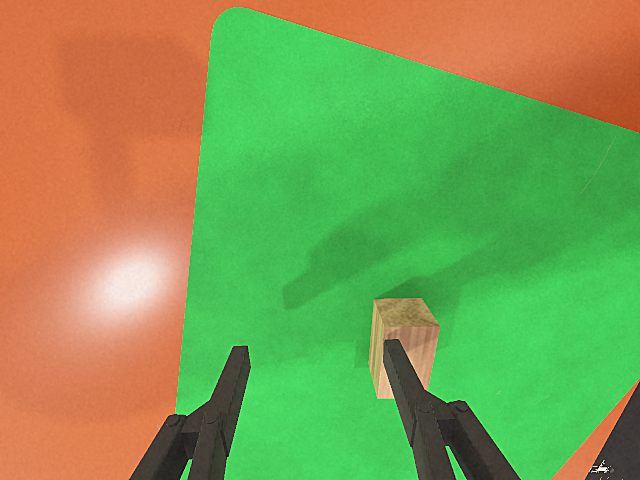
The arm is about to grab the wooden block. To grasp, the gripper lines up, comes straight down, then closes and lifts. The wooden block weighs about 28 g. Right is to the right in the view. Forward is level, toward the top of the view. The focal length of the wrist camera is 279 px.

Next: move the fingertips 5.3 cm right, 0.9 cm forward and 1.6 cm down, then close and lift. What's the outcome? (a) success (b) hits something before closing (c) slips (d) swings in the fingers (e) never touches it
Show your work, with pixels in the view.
Open fingertips: [342, 323] and [465, 318]
Their height above the table: 1.5 cm
Way in: clear.
The fingers overlap it by 1.3 cm from their tips.
Width at the pads: 3.0 cm
Once gripped, the pads press on it head-on.
Weight: about 28 g
Center of mass: [399, 347], 2.2 cm horizontally from the middle of where it's gripped
The pads can hold that.
Answer: a

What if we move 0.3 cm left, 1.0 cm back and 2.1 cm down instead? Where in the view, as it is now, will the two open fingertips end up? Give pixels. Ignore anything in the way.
[253, 344] and [369, 339]

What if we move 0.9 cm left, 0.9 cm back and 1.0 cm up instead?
[229, 386] and [369, 379]

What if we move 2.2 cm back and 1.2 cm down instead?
[256, 369] and [375, 364]

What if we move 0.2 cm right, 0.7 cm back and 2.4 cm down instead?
[261, 336] and [376, 331]
